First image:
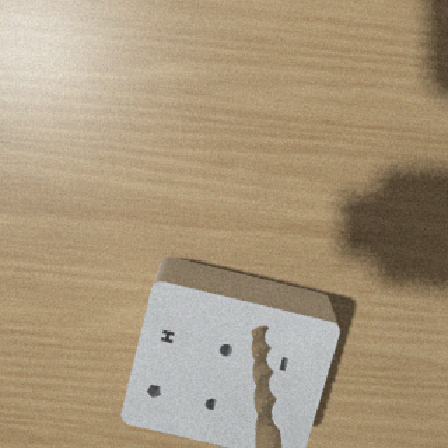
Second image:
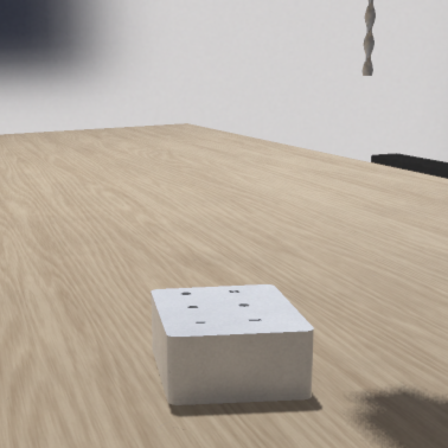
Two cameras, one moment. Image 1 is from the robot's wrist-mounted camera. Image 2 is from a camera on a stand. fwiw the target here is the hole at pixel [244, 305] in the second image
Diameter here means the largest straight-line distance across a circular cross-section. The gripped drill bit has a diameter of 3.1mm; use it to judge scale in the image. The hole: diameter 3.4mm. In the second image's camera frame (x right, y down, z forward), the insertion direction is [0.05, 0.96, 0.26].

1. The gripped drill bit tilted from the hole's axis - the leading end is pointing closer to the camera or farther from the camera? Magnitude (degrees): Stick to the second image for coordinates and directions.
0°
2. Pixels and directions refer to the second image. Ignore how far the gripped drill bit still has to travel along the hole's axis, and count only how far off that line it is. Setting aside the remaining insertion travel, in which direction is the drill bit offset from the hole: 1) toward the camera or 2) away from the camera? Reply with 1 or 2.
2
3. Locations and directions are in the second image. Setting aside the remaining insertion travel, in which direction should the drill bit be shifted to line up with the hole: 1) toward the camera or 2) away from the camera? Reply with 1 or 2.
1
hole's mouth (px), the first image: (226, 350)
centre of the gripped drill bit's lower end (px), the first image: (260, 330)
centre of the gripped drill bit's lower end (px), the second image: (367, 75)
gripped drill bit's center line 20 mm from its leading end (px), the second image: (370, 6)
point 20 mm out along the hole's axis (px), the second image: (244, 244)
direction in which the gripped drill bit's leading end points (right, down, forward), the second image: [0.05, 0.96, 0.26]
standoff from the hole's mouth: 70.0 mm
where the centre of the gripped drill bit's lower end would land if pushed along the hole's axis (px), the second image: (357, 297)
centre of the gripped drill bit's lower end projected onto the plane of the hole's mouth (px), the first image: (251, 219)
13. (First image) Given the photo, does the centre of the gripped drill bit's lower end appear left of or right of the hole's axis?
right
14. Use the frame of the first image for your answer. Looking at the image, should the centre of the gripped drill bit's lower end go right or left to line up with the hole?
left
